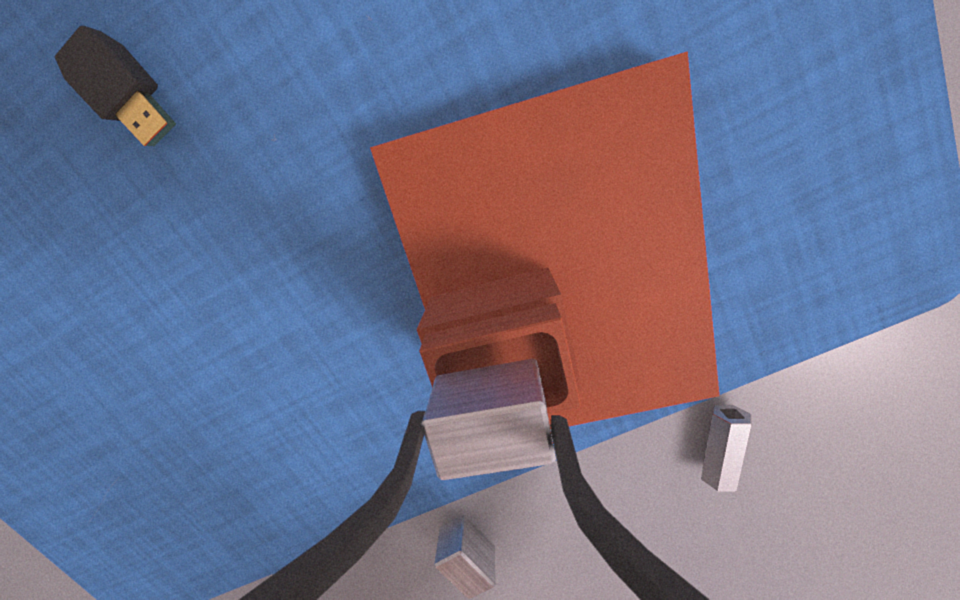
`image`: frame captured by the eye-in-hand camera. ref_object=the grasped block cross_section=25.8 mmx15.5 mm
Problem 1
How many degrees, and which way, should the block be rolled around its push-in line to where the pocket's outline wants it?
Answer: 2° counterclockwise.
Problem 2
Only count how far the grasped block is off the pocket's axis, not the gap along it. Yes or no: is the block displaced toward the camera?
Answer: No
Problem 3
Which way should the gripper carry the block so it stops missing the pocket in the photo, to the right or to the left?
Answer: It should carry it to the right.
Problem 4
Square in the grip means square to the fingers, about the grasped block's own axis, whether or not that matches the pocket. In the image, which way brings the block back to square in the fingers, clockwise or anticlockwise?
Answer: clockwise
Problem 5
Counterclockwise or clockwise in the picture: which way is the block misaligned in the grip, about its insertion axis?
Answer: counterclockwise
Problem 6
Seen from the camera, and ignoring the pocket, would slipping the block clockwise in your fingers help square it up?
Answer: Yes
